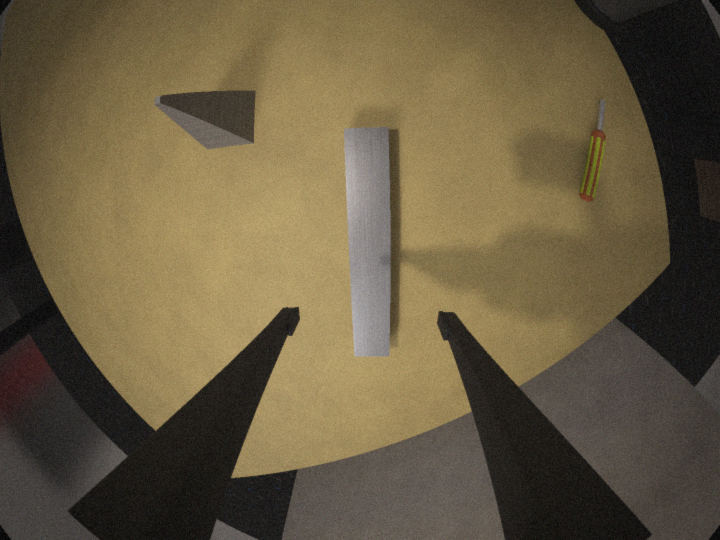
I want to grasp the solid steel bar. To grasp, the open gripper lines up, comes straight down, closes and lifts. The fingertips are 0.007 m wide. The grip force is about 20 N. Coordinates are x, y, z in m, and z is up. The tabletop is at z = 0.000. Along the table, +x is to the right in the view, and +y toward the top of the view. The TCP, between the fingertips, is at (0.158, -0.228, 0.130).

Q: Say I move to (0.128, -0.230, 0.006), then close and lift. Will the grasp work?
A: No.

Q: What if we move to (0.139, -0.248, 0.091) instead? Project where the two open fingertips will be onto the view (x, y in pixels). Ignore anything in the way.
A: (288, 310) and (389, 314)

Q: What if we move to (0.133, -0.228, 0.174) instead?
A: (204, 367) and (385, 386)

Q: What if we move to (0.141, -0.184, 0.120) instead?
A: (262, 213) and (403, 214)

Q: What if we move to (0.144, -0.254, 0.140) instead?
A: (272, 369) and (404, 376)
